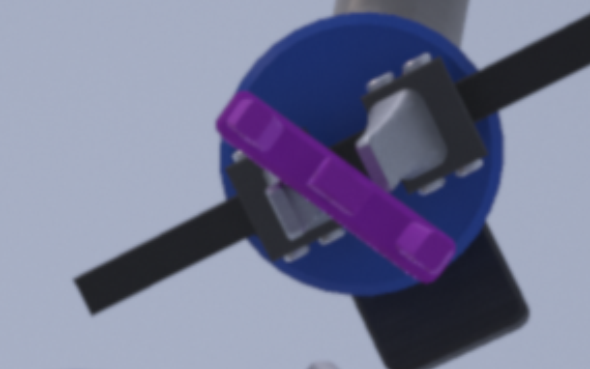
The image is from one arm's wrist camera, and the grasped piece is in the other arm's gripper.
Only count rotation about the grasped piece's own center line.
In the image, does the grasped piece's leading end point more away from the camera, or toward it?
Toward
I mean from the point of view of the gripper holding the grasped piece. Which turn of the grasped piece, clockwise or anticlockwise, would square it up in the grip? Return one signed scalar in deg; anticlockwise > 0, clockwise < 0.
26.9
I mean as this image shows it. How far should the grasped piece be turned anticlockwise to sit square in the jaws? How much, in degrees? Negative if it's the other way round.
-26.9
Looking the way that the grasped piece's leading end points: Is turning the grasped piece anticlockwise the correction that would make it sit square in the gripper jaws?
Yes
